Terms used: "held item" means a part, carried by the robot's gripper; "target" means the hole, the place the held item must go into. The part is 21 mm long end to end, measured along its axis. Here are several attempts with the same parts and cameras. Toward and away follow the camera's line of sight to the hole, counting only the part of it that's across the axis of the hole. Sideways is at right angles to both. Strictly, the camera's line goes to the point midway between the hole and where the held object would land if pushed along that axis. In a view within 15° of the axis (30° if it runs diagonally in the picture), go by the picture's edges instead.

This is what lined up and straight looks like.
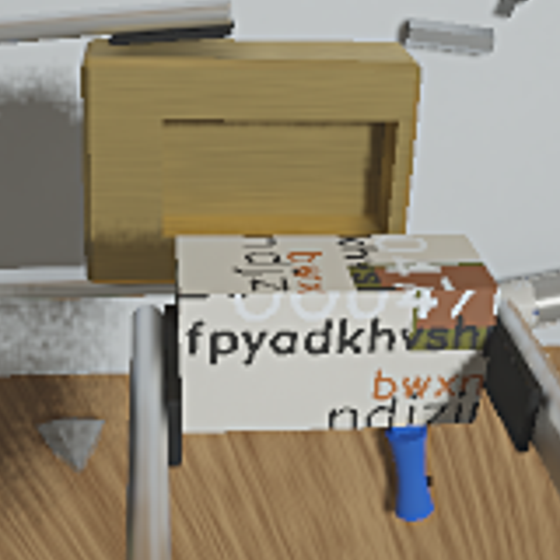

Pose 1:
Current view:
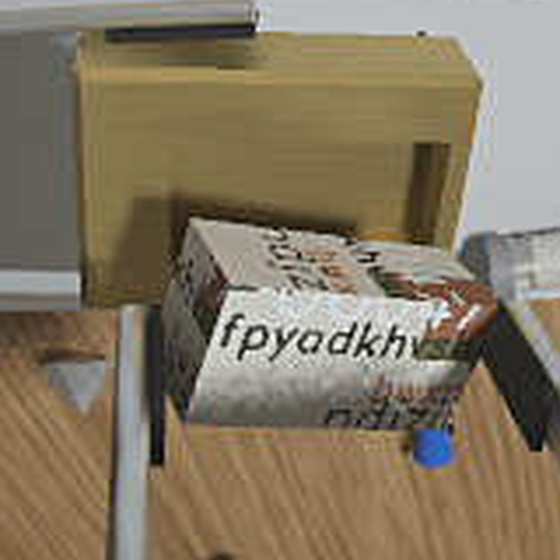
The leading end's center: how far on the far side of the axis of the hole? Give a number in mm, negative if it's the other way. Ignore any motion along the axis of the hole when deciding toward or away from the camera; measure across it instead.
3.0
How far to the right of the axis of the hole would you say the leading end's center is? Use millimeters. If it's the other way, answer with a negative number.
-4.3
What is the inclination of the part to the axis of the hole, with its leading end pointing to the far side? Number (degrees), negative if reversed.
1.1
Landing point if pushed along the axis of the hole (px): [289, 222]
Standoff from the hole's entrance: 25.5 mm

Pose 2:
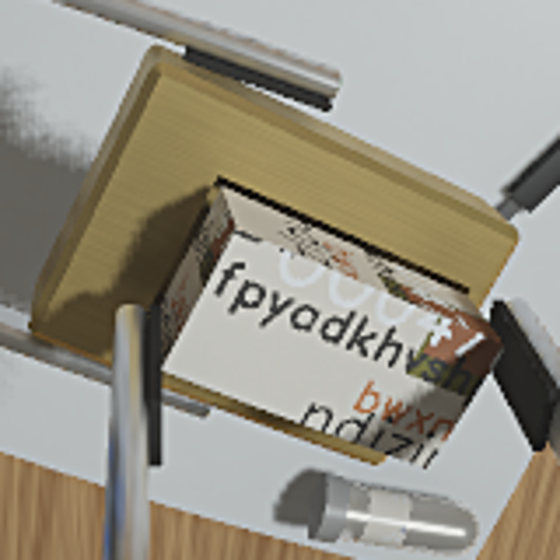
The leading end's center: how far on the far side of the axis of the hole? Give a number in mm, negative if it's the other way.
-1.4
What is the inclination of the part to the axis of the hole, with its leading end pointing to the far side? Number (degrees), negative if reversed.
0.0
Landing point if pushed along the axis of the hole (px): [311, 296]
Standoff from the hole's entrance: 4.5 mm
